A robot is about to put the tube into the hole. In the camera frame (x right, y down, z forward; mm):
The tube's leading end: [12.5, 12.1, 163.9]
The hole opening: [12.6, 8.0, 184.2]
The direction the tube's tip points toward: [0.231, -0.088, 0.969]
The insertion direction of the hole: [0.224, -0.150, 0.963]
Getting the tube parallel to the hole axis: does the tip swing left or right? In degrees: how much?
left, 0.4°
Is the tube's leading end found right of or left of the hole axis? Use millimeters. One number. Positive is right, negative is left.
4.5
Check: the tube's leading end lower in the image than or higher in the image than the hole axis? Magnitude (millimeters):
lower, 1.0 mm
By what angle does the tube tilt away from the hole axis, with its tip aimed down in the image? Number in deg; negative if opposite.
3.6
